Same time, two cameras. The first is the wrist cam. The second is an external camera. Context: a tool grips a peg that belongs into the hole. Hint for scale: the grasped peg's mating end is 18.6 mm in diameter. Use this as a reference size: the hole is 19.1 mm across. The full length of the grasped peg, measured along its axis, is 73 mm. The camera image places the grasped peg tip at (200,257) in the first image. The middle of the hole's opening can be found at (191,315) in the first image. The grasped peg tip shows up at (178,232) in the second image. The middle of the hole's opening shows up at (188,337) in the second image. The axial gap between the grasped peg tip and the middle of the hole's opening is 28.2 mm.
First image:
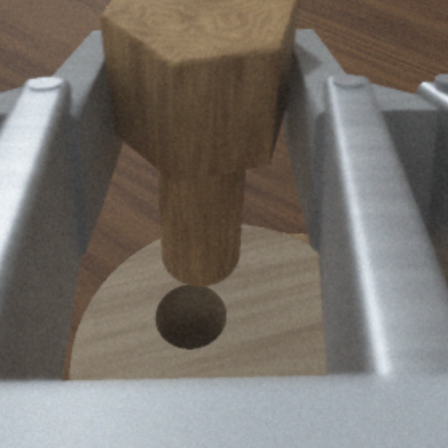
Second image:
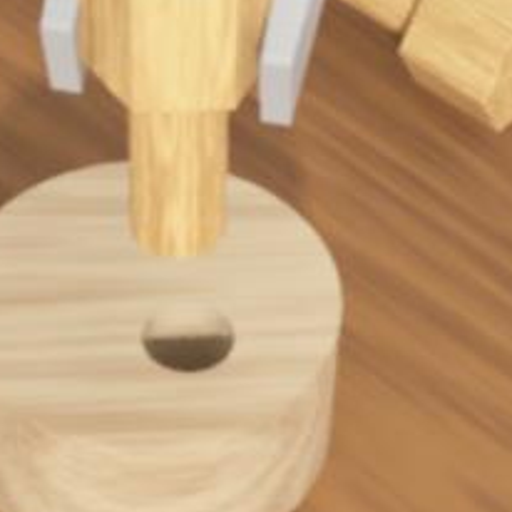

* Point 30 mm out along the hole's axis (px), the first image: (188,245)
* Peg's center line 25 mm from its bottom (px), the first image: (201,187)
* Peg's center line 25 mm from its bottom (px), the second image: (178,138)
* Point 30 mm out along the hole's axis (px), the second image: (190,235)
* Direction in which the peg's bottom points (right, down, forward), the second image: [-0.08, 0.70, 0.71]
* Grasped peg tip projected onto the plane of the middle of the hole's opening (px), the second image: (176,327)
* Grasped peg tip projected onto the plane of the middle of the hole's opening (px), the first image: (201,322)
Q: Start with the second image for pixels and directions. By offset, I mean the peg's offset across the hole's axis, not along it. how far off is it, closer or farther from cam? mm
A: farther, 2.5 mm
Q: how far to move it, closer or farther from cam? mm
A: closer, 2.5 mm
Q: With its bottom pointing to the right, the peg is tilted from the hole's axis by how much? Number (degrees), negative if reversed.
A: 1
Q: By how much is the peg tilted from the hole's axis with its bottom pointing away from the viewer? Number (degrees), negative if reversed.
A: -1
